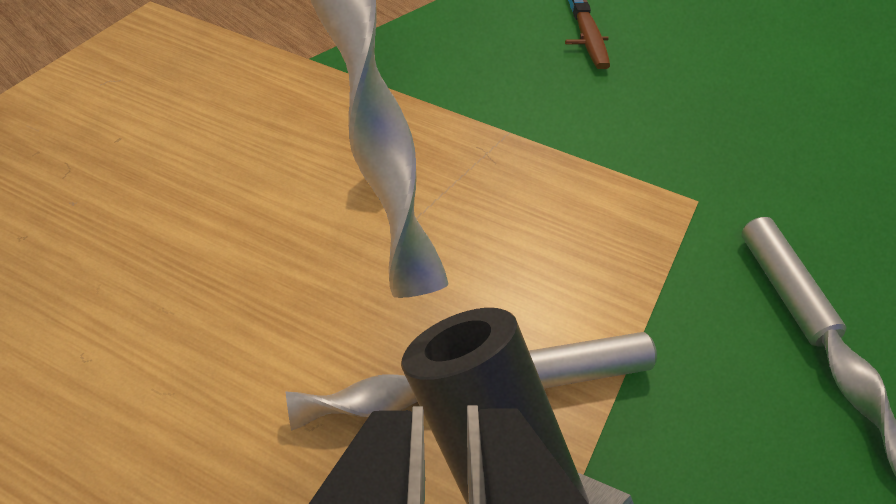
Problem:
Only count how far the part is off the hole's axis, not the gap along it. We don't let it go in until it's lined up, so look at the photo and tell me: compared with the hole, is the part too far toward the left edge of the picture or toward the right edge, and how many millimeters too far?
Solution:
Toward the left edge, 3 mm

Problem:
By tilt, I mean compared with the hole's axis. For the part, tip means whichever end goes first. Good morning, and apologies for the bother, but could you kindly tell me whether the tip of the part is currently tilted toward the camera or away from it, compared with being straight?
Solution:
Away

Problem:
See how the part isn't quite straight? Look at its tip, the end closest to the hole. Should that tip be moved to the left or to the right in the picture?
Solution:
Right

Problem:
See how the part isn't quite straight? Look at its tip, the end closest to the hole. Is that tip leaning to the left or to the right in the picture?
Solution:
Left

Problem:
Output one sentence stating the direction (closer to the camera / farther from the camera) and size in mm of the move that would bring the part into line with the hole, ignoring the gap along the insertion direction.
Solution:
Move it 6 mm closer to the camera.
